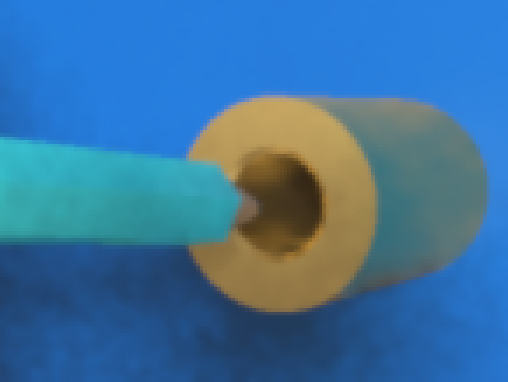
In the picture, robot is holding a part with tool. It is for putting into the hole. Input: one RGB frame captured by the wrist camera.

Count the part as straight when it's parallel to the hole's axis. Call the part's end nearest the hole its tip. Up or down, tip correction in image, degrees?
Up 5°

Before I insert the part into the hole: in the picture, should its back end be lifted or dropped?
Dropped

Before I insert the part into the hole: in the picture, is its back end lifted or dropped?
Lifted

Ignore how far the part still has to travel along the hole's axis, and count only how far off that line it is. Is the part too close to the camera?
Yes.

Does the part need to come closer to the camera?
No.
